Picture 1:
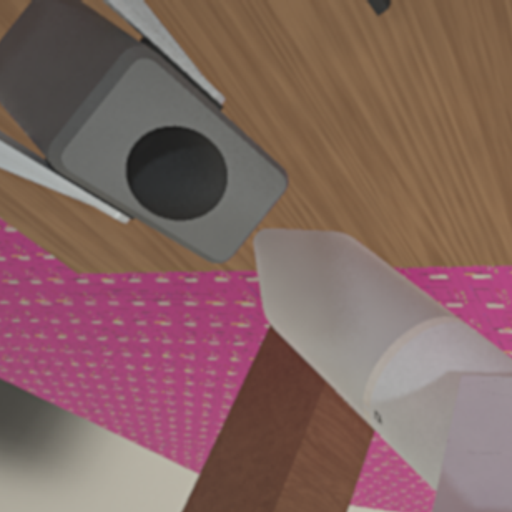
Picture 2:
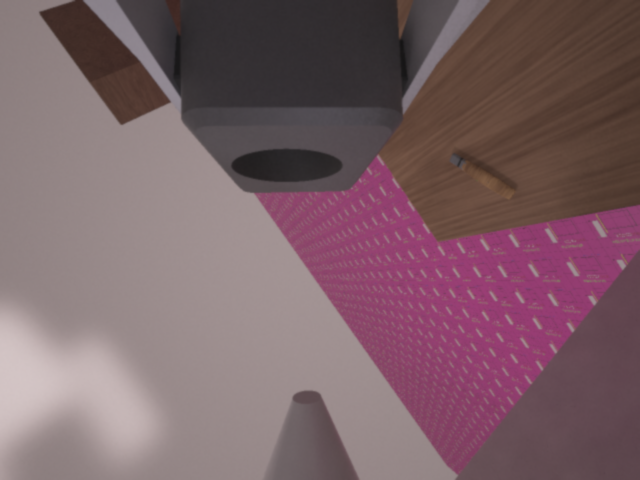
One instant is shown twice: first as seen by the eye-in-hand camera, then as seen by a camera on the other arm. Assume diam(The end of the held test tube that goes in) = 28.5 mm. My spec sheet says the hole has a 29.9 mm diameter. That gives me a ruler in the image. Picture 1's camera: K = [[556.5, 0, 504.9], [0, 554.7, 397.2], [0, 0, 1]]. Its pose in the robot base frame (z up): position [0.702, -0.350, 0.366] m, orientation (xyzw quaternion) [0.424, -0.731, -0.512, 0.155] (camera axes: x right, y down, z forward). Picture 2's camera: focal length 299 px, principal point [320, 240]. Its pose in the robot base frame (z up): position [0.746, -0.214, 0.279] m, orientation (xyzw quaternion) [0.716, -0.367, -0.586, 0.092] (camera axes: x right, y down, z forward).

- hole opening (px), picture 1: [179, 175]
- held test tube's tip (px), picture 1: [267, 241]
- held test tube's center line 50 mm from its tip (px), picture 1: [380, 340]
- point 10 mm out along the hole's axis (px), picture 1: [193, 188]
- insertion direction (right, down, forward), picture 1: [-0.69, -0.56, 0.46]
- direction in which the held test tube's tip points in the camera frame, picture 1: [-0.69, -0.56, 0.45]
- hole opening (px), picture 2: [288, 168]
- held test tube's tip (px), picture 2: [306, 396]
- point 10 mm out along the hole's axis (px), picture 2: [289, 204]
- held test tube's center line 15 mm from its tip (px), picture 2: [308, 459]
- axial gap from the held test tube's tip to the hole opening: 0.0589 m
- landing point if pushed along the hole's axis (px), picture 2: [299, 163]
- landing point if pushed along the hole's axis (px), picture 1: [173, 158]
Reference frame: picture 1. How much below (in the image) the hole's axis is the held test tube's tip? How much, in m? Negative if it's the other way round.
-0.0056
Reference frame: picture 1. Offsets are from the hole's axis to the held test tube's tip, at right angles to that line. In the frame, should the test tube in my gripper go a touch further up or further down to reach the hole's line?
down
